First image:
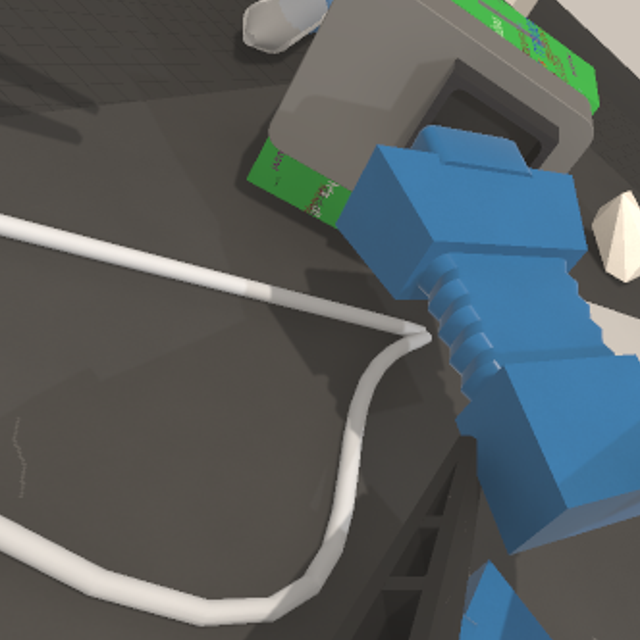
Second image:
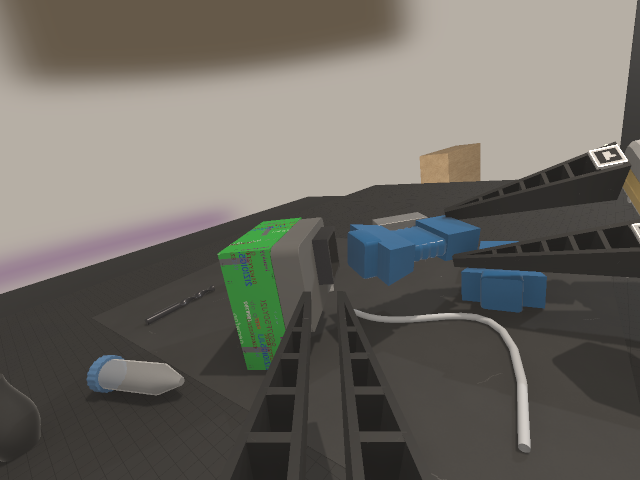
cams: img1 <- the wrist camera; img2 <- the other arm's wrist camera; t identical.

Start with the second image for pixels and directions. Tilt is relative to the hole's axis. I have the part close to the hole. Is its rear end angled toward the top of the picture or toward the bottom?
Top
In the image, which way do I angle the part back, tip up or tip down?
Tip up
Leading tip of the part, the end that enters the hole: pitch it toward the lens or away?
Away
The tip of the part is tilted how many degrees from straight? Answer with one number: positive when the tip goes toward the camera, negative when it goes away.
+32°
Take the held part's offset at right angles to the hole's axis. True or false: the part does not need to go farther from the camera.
False
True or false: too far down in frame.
True
